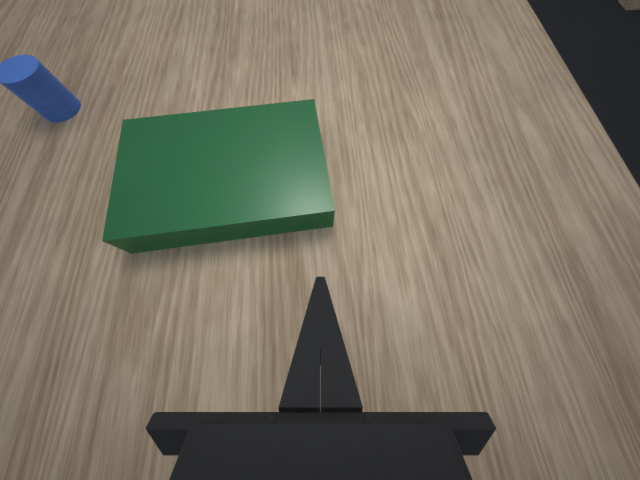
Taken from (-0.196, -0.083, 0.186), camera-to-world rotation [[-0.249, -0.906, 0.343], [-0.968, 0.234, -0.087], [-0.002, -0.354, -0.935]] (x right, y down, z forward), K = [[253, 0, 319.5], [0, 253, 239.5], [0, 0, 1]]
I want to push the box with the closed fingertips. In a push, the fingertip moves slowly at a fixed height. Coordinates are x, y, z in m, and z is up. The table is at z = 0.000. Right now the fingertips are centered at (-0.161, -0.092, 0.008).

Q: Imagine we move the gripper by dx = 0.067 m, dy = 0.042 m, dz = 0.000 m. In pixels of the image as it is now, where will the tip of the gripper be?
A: (247, 211)

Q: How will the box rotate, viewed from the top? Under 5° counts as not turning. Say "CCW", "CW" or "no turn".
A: no turn

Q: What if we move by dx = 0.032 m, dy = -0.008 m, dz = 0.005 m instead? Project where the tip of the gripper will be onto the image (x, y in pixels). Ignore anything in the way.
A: (319, 234)

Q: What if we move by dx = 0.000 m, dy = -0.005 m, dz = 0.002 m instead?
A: (327, 277)

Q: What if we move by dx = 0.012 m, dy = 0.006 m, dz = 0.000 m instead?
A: (308, 265)
